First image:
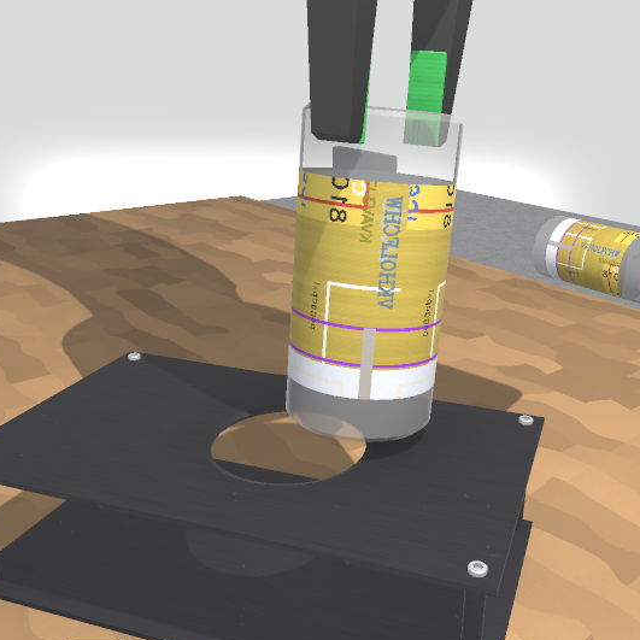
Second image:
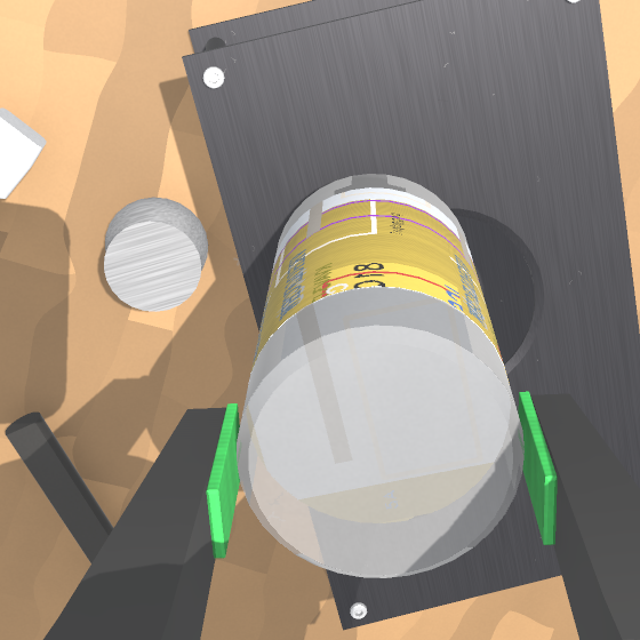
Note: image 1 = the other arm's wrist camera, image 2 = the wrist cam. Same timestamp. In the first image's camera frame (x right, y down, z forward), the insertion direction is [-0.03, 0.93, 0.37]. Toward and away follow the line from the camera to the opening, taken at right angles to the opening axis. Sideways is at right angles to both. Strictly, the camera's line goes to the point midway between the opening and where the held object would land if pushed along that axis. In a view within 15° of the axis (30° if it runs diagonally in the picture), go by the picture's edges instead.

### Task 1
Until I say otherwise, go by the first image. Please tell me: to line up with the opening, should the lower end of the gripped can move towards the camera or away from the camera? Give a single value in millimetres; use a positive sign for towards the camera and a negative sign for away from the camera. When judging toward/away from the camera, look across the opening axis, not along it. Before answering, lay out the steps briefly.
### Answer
The first image: leading end at (357, 415), opening at (289, 440)
The second image: leading end at (372, 266), opening at (442, 308)
Let g be the gap along the axis, d the offset away from the first image's camera, and s the offset to the right in the first image
s ≈ 20.9 mm
In the first image it looks 7.1 mm out along the axis: 0.88 g + 0.48 d - 0.02 s = 7.1
In the second image it looks -10.2 mm across the axis (right is positive): -0.99 d - 0.16 s = -10.2
Solving: g = 4.8 mm, d = 6.9 mm
Answer: 6.9

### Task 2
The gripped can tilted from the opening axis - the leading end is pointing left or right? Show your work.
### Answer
Leading end at (357, 415)
50 mm back along its center line: (371, 255)
If it were straight, that would be at (360, 258)
The difference has a component of 11.5 px right
At about 3.46 px/mm, that's 11.5 / 3.46 = 3.3 mm
Its tail end leans asin(3.3 / 50) = 4° that way, so its leading end points left
Answer: left

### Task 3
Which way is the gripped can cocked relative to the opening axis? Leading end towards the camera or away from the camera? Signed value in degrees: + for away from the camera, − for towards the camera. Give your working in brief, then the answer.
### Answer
Leading end at (357, 415)
50 mm back along its center line: (371, 255)
If it were straight, that would be at (360, 258)
The difference has a component of 3.7 px away from the camera
At about 0.91 px/mm, that's 3.7 / 0.91 = 4.1 mm
Its tail end leans asin(4.1 / 50) = 5° that way, so its leading end points towards the camera
Answer: -5
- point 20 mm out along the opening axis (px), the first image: (288, 380)
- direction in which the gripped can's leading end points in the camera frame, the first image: [-0.09, 0.96, 0.28]
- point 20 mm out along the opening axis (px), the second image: (457, 342)
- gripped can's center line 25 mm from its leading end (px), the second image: (374, 306)
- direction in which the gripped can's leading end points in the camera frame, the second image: [-0.01, -0.38, 0.92]
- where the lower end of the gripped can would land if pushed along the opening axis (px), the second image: (370, 259)
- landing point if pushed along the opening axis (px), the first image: (357, 429)

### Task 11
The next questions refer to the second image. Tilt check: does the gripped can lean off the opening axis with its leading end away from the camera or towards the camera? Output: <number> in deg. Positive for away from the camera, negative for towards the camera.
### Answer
3

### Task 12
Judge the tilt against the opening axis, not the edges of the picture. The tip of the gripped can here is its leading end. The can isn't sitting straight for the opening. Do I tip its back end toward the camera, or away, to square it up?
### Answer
Away
